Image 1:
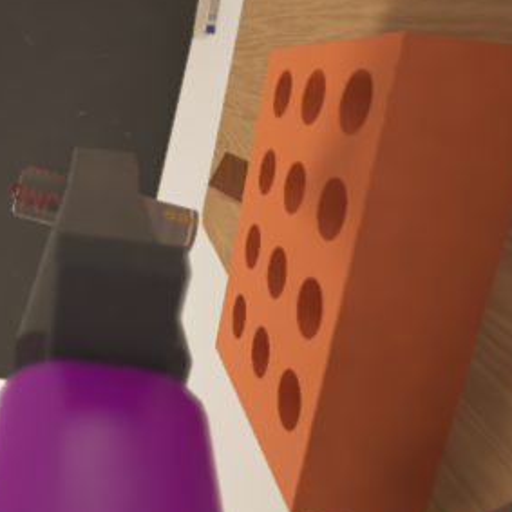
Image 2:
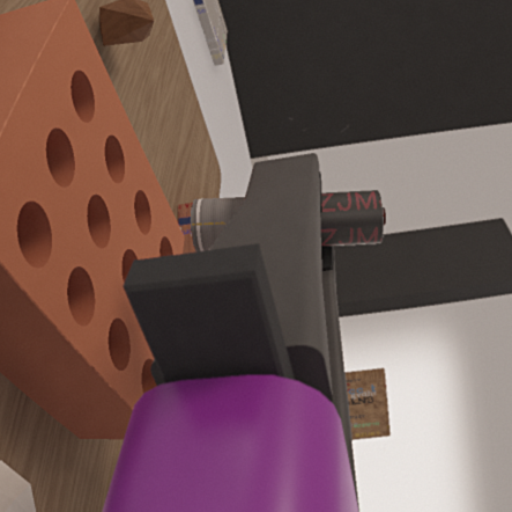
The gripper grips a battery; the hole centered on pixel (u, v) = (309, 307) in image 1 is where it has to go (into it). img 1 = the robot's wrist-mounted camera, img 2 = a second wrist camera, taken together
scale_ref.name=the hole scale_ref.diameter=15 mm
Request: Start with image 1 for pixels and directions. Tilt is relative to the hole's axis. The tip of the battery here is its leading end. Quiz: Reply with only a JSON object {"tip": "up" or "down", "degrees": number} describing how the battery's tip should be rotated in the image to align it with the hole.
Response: {"tip": "up", "degrees": 7}
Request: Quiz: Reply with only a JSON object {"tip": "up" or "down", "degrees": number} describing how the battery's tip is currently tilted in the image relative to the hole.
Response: {"tip": "down", "degrees": 7}
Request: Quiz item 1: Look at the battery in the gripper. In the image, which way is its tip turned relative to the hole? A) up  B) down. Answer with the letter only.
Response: B
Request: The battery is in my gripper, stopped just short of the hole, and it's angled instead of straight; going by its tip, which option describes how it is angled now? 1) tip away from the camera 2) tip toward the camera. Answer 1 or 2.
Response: 1
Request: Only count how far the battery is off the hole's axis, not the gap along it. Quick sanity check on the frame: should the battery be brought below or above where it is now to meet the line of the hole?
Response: Below
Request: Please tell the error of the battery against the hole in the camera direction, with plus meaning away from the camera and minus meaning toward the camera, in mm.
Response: +21.9 mm
